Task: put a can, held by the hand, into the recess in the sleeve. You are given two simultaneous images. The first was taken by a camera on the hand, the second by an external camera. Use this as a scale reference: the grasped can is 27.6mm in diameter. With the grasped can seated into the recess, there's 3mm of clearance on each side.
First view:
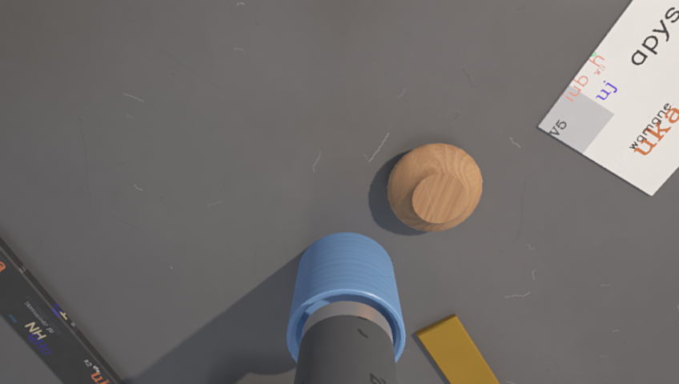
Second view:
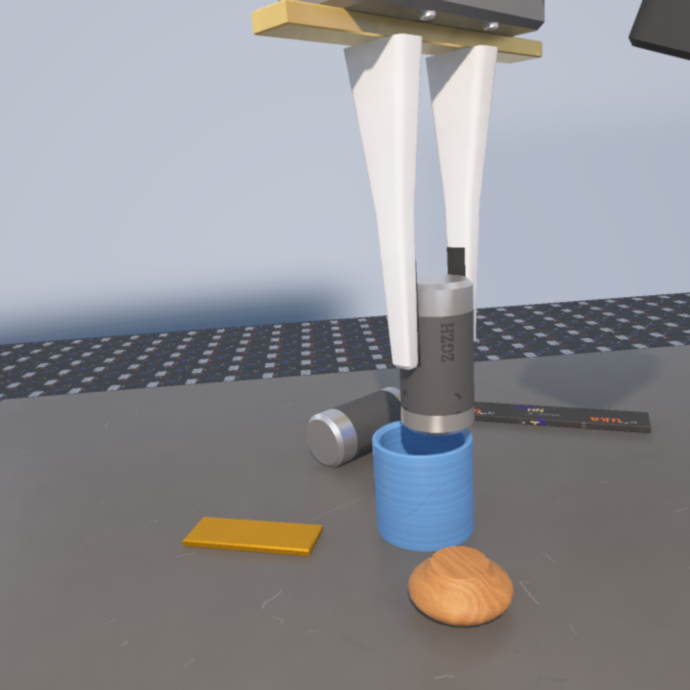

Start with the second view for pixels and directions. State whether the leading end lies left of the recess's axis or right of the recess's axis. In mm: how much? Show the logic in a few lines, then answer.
Leading end at (437, 424), recess at (421, 435)
Gap along the axis ≈ 7.0 mm
Pushed straight in, it lands at (438, 441)
Its miss has a component of 16.0 px right
Scale that way ≈ 2.58 px/mm
Offset = 16.0 / 2.58 = 6.2 mm
Final answer: right, 6.2 mm
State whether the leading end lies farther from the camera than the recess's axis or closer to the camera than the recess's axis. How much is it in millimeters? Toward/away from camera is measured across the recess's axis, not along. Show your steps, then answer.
The second view: leading end at (437, 424), recess at (421, 435)
The first view: leading end at (346, 334), recess at (345, 339)
Let g be the gap along the axis, d the offset away from the second view's camera, and s the offset to the right in the second view
s ≈ 6.2 mm
In the second view it looks 4.3 mm out along the axis: 0.92 g + 0.38 d = 4.3
In the first view it looks 0.3 mm across the axis (right is positive): -0.78 d - 0.63 s = 0.3
Solving: g = 6.9 mm, d = -5.4 mm
Final answer: closer, 5.4 mm
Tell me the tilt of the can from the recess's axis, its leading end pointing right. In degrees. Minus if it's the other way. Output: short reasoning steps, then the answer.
Leading end at (437, 424)
50 mm back along its center line: (434, 295)
If it were straight, that would be at (433, 295)
The difference has a component of 1.4 px right
At about 2.77 px/mm, that's 1.4 / 2.77 = 0.5 mm
Its rear end leans asin(0.5 / 50) = 1° that way, so its leading end points left
Final answer: -1
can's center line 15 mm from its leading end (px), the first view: (346, 370)
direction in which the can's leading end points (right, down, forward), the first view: [0.03, -0.38, 0.93]
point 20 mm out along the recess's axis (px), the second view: (420, 387)
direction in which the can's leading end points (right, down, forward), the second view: [0.05, 0.97, 0.24]
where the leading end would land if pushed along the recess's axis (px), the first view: (346, 319)
